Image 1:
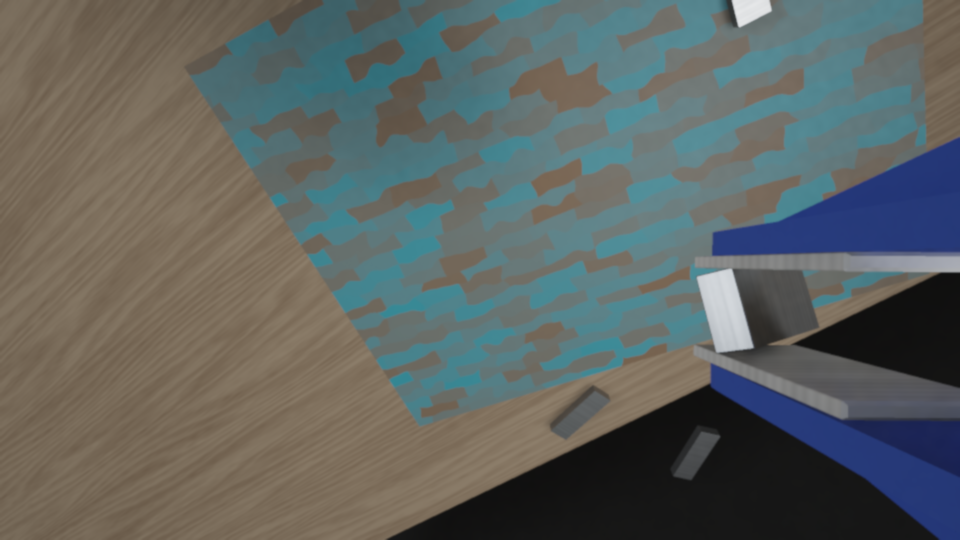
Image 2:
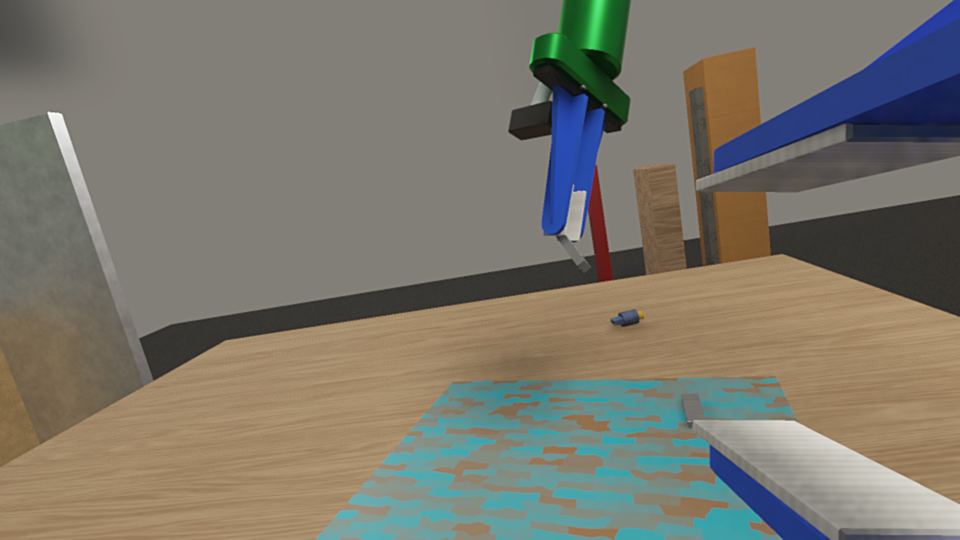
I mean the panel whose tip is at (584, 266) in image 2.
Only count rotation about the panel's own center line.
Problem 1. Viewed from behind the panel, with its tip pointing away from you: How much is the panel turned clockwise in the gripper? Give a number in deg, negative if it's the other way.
-15

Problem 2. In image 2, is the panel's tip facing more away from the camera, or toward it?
Toward

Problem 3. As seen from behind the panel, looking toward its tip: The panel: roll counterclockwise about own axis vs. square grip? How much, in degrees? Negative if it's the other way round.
15

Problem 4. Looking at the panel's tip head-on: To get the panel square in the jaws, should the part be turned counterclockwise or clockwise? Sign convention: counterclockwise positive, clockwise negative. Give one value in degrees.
15
